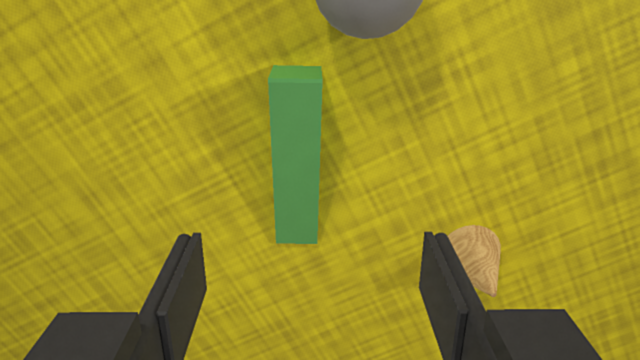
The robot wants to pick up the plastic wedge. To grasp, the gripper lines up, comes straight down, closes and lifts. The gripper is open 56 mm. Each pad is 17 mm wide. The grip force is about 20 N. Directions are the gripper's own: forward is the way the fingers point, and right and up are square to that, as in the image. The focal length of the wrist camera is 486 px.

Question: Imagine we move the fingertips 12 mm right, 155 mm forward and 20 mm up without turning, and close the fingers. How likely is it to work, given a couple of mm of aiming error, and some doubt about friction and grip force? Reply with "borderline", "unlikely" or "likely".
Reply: unlikely

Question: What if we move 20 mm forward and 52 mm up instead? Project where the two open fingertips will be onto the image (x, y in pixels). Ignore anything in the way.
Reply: (201, 42) and (422, 42)
